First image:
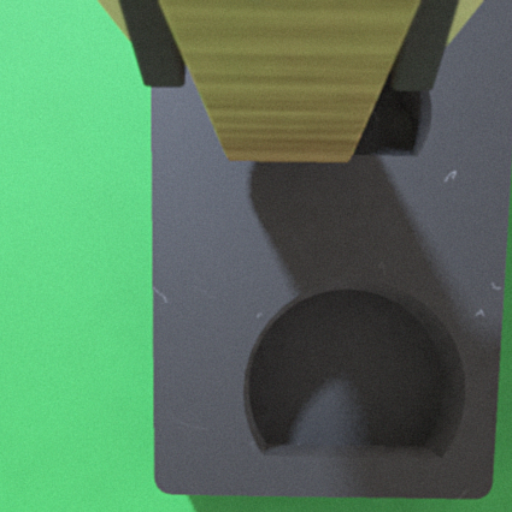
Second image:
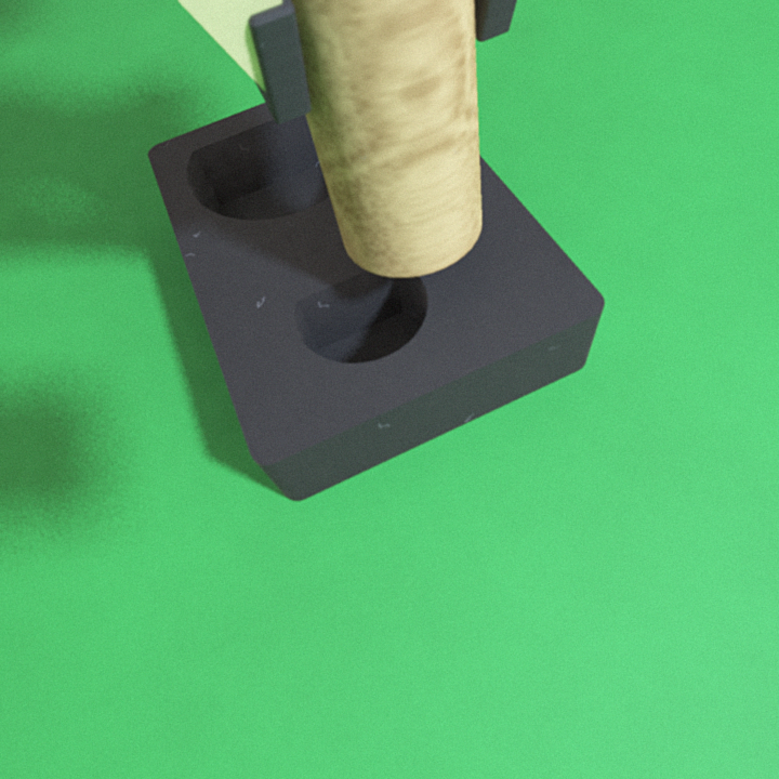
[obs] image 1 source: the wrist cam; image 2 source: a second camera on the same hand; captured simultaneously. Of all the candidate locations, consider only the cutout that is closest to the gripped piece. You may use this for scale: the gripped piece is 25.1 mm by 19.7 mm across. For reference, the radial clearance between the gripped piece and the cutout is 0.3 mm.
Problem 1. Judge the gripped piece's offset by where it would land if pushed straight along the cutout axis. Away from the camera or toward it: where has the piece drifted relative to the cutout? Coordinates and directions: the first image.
Toward it
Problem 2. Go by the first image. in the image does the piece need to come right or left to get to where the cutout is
right
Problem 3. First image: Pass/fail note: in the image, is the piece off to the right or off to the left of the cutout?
Off to the left
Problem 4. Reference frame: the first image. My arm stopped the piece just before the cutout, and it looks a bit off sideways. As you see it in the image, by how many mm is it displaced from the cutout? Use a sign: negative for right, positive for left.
+13.0 mm
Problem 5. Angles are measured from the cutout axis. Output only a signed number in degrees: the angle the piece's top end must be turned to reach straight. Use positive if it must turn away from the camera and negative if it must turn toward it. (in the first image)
4.8
